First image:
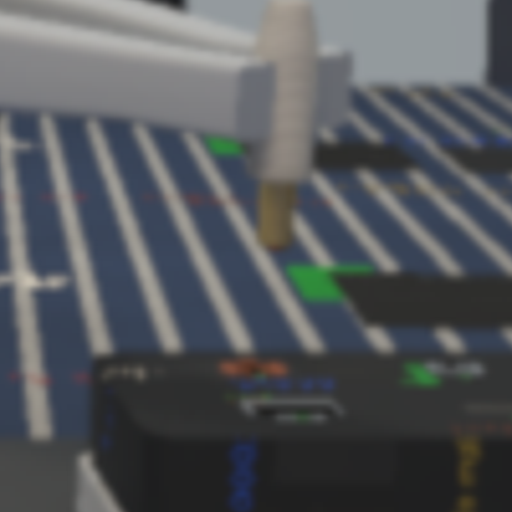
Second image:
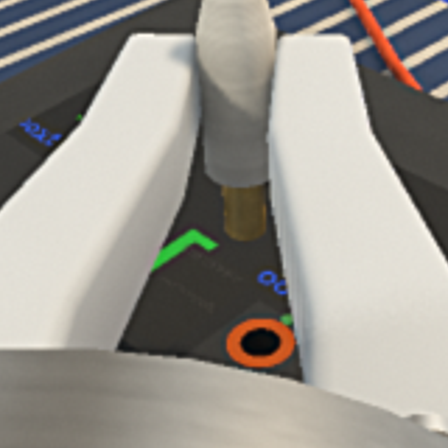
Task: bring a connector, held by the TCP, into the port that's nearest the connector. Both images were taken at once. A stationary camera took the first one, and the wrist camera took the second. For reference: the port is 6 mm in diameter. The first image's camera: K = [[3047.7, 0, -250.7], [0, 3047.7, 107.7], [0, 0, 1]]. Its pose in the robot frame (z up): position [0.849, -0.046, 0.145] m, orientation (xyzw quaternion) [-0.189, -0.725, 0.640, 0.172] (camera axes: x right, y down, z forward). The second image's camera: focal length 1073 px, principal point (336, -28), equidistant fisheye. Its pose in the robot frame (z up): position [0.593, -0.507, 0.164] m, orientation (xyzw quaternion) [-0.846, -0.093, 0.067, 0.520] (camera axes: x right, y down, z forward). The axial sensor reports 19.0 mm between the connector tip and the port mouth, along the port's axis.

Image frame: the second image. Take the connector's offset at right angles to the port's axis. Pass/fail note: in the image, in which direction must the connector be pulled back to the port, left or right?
Right
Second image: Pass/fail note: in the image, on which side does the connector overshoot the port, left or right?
Left
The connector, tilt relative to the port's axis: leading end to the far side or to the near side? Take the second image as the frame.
near side
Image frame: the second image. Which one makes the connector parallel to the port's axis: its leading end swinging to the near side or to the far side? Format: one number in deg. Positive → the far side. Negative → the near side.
2.9
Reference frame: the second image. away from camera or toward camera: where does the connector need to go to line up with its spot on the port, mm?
toward camera, 2.7 mm
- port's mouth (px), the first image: (253, 368)
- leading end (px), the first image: (274, 247)
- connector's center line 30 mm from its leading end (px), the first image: (286, 51)
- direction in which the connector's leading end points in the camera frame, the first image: [-0.03, 0.98, 0.17]
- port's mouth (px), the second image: (260, 342)
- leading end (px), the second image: (246, 232)
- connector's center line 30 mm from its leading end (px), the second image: (236, 36)
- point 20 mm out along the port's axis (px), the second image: (251, 239)
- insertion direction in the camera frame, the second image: [0.02, 0.89, 0.45]
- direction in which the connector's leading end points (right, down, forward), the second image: [0.00, 0.92, 0.40]
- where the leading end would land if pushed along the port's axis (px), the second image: (254, 329)
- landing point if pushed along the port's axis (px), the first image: (270, 370)
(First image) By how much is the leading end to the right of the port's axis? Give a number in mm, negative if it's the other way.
2.7
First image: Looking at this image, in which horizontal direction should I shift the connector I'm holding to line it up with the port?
To the left.
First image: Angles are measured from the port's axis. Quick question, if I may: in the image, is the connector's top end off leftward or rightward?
It is off 1.8° rightward.
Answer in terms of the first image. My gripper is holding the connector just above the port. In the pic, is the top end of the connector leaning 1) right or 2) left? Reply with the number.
1
